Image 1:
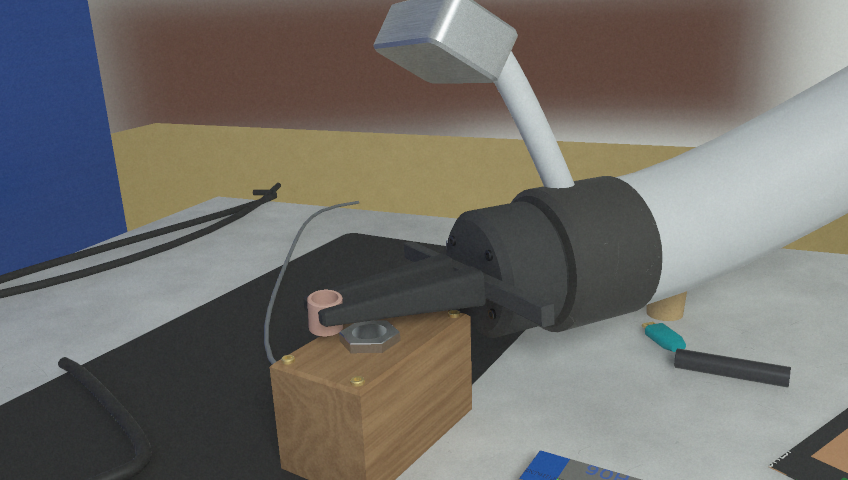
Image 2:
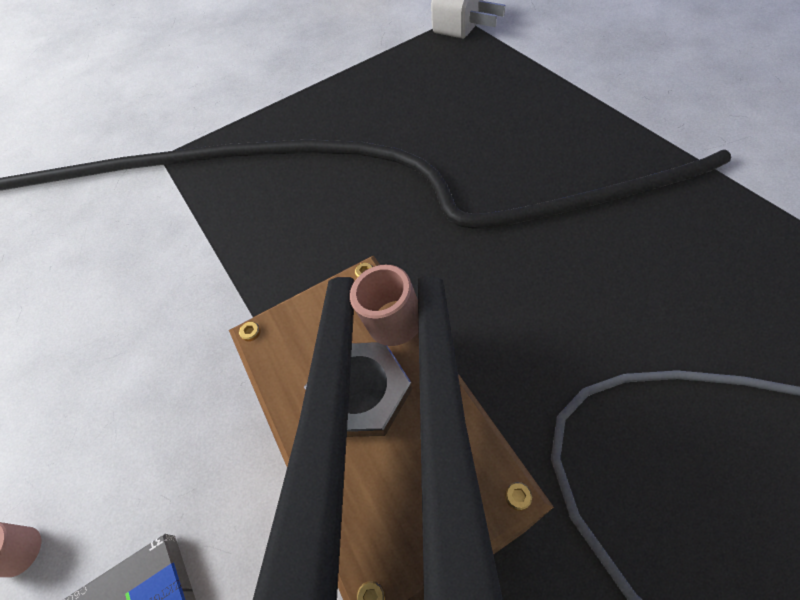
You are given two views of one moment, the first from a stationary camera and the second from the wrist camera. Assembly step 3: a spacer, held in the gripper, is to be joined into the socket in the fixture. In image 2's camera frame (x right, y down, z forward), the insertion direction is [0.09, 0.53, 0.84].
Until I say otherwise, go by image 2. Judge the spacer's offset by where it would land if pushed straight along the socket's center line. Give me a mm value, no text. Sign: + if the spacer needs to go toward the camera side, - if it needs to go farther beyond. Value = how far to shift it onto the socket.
13
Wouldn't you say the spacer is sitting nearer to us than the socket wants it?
No
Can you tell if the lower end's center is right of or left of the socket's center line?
right
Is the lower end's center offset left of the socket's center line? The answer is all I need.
no
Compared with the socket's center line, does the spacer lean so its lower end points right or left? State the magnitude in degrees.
right, 7.6°
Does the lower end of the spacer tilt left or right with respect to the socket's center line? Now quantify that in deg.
right, 7.6°
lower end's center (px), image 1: [325, 326]
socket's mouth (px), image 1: [369, 331]
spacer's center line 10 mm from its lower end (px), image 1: [325, 307]
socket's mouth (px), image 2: [356, 383]
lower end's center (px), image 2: [394, 320]
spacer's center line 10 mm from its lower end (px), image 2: [384, 299]
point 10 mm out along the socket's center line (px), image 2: [348, 367]
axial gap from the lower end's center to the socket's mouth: 2 mm
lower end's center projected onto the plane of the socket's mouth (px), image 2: [395, 324]
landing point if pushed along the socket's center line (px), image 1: [326, 331]
